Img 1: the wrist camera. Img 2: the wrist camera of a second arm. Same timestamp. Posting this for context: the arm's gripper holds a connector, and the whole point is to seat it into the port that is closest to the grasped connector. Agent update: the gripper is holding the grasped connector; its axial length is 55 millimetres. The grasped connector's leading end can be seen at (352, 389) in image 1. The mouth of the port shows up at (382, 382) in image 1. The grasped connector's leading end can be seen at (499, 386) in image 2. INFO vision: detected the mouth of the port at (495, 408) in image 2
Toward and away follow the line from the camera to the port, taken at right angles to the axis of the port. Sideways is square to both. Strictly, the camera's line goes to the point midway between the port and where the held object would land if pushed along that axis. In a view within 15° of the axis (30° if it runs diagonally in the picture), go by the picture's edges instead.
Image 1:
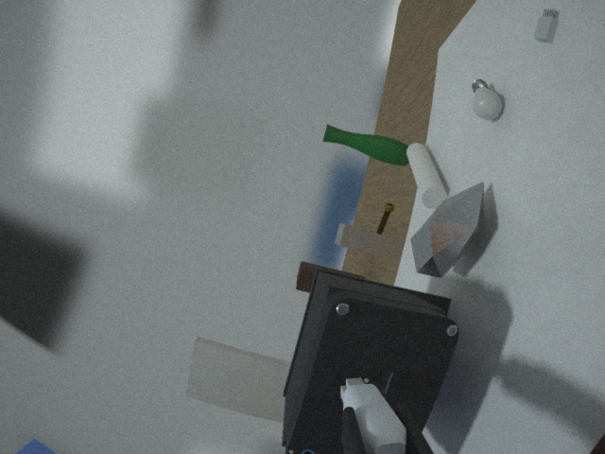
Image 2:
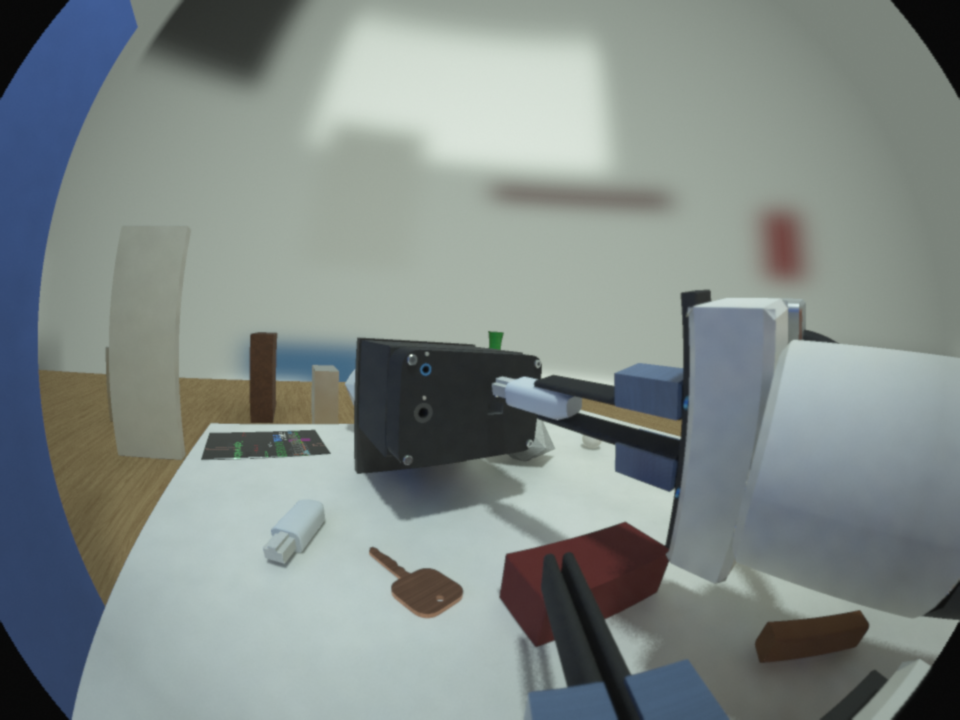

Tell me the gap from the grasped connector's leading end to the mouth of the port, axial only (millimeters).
6.2 mm
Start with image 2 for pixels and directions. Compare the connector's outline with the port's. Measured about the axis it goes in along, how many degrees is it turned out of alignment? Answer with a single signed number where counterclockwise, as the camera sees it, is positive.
+14 degrees
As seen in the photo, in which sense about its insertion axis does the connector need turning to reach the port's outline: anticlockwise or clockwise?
clockwise
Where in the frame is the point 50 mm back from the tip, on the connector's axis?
(565, 403)
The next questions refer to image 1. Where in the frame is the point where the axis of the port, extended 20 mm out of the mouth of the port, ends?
(394, 402)
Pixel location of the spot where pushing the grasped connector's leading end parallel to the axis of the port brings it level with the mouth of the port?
(350, 383)
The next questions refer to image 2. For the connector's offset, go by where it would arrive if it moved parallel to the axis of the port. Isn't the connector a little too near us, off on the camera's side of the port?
Yes
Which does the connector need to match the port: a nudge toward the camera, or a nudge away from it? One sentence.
It needs a nudge away from the camera.
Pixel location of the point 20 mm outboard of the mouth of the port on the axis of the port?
(516, 416)
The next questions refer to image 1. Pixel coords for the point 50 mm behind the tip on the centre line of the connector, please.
(384, 450)
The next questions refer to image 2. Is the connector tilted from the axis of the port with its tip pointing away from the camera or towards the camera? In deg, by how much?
towards, 4°
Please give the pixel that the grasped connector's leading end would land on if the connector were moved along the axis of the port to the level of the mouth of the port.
(493, 384)
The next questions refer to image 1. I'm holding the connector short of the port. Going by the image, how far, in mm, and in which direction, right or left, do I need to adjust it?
13.7 mm, right
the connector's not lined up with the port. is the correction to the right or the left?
to the right
